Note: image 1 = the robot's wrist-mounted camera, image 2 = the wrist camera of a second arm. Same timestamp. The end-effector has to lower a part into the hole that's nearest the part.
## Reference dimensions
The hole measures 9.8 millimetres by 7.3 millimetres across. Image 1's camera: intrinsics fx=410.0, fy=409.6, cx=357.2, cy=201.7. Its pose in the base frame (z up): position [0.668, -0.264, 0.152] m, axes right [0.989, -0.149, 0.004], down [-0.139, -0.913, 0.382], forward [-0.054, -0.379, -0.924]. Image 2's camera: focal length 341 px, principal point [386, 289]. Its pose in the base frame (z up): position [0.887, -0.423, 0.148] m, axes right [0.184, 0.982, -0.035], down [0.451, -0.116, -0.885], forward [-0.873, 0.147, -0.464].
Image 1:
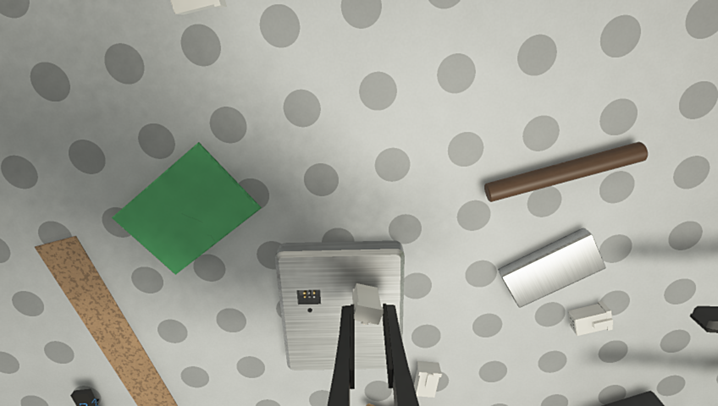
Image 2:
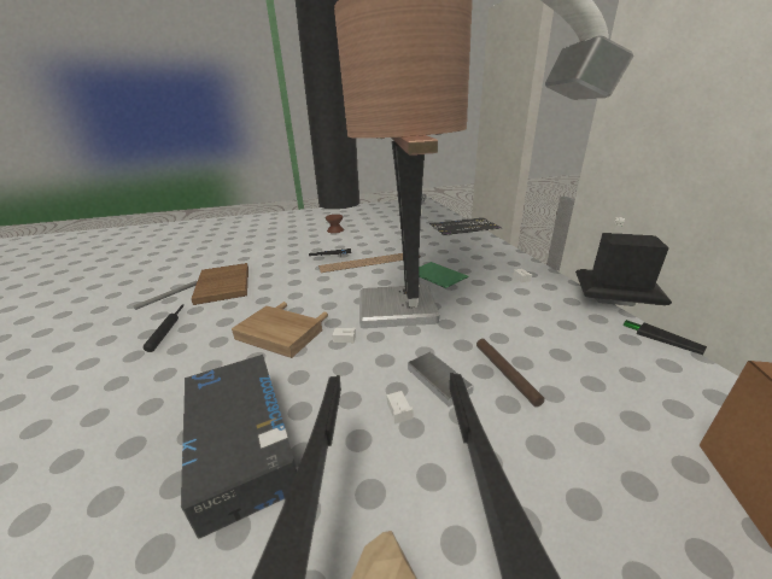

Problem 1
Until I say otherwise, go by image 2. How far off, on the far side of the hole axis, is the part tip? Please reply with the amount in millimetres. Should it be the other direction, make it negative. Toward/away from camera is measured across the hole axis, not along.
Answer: 0.2
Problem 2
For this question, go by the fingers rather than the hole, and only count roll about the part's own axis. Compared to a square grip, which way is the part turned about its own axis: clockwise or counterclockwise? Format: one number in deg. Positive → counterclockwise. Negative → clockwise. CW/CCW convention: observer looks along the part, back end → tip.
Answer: -18
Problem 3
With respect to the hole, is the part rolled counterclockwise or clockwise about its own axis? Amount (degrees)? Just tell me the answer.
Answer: 18 degrees clockwise
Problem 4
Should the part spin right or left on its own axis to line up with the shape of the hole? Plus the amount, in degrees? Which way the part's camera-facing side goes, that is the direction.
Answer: 18 degrees right
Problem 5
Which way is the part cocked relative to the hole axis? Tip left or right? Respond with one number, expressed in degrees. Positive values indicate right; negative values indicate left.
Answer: 0
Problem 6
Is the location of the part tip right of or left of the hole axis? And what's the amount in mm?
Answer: 2.6 mm right
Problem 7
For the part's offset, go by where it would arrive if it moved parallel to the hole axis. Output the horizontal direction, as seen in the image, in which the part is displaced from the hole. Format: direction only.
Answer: right
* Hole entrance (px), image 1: [364, 296]
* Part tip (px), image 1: [364, 291]
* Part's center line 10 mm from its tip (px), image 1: [366, 306]
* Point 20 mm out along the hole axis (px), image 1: [365, 328]
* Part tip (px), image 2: [413, 304]
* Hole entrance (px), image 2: [410, 304]
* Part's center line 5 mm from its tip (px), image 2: [413, 299]
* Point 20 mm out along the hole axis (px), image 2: [410, 282]
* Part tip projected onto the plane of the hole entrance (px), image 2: [413, 304]
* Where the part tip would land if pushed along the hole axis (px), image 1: [364, 290]
